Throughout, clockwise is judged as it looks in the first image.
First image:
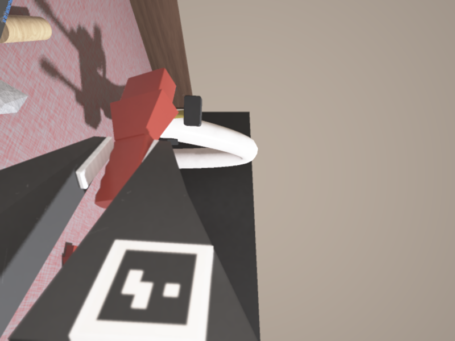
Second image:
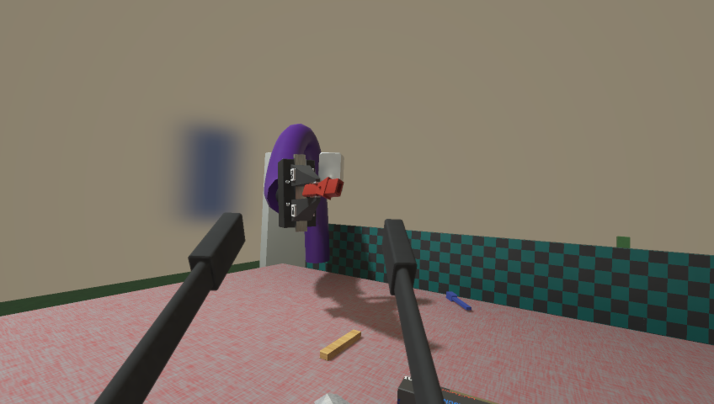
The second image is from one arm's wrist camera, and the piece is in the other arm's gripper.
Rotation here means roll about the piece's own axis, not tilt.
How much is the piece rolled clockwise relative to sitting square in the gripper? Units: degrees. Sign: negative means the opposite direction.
-23
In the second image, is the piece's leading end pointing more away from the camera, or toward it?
Toward
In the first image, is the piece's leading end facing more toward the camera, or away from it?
Away
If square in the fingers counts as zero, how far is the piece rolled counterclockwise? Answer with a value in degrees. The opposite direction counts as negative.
23
